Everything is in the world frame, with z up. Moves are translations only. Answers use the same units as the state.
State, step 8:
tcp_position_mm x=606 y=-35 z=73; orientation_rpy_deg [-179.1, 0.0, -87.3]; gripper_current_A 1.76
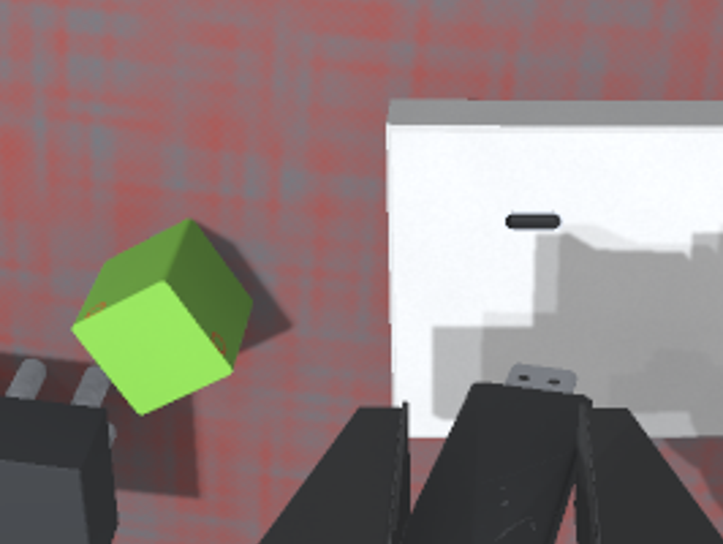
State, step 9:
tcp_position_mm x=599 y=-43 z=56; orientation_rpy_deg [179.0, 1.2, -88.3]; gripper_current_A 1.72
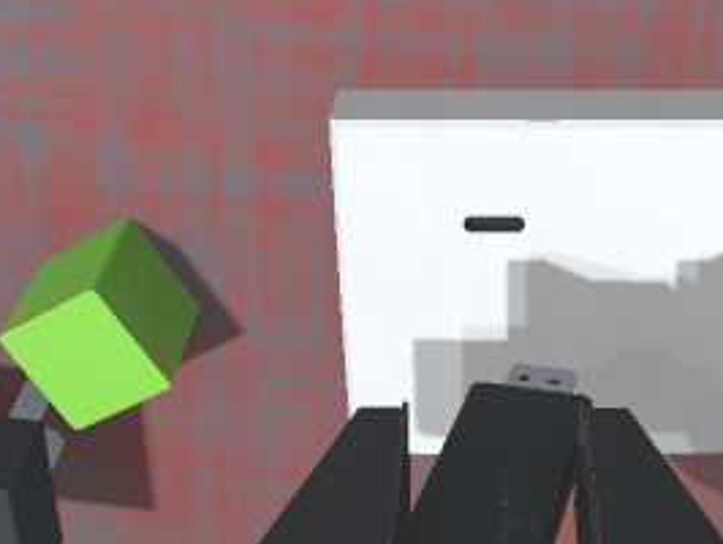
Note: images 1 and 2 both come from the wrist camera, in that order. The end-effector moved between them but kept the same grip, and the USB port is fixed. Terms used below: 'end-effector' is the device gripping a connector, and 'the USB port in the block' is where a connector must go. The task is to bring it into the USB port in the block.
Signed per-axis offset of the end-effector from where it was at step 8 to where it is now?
x=-7 y=-8 z=-17

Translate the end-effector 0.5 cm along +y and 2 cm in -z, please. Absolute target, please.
x=599 y=-38 z=36
